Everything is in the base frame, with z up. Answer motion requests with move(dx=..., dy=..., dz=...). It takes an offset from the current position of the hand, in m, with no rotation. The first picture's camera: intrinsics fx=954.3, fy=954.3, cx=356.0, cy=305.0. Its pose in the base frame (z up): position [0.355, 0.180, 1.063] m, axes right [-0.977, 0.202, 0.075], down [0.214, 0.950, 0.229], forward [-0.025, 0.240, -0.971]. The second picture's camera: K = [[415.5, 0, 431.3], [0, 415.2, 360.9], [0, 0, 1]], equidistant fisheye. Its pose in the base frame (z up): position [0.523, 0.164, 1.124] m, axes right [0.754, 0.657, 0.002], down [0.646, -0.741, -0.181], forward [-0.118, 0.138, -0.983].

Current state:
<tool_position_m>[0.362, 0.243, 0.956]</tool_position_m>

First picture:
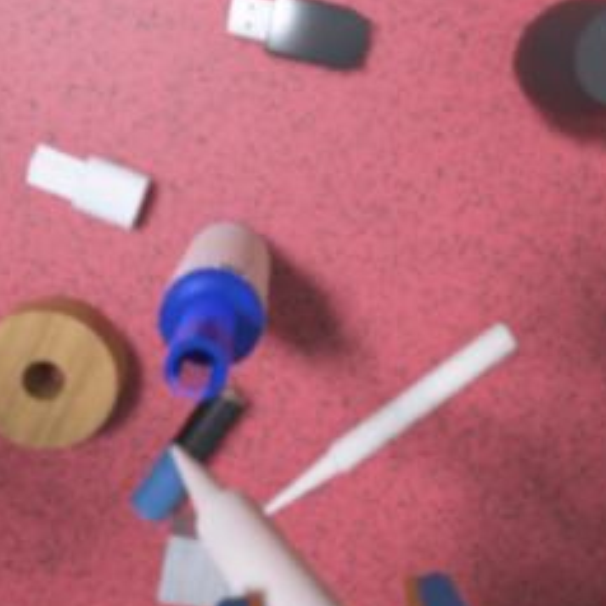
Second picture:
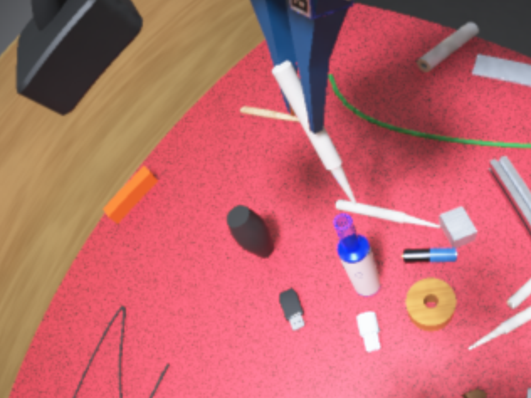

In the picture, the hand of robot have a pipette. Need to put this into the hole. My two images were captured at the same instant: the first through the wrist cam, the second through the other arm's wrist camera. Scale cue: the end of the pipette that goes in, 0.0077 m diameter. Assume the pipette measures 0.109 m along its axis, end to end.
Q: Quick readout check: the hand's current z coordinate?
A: 0.956
